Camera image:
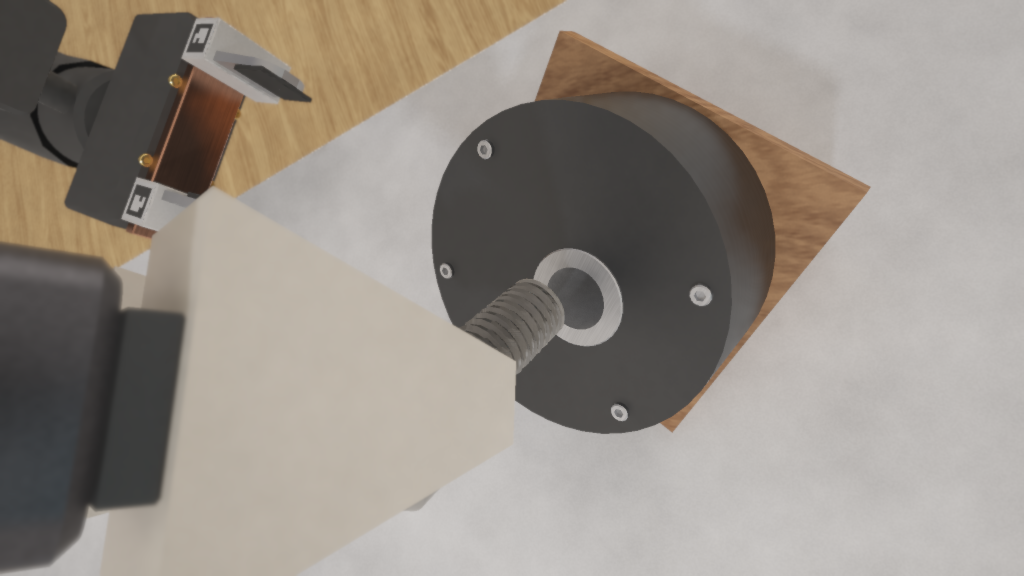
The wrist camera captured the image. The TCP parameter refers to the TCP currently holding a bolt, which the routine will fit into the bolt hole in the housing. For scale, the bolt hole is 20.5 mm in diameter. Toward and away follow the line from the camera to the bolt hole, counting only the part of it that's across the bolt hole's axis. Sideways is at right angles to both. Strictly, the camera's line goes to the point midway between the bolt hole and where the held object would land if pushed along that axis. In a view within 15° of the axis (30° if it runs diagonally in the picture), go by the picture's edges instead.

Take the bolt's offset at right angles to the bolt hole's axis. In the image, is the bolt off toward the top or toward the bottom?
Top
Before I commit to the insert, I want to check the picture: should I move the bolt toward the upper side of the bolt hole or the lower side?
Move it toward the lower side in the picture.
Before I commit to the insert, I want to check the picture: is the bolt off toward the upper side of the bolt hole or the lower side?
It's off toward the upper side in the picture.
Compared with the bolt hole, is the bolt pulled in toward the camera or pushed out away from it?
Pushed out
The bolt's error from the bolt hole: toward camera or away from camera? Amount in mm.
Away from camera, 3 mm.
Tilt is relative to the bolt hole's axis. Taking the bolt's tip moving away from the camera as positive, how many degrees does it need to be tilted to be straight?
8°
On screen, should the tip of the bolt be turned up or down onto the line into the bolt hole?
down
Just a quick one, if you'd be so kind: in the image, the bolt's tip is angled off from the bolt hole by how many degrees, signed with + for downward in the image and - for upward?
-8°
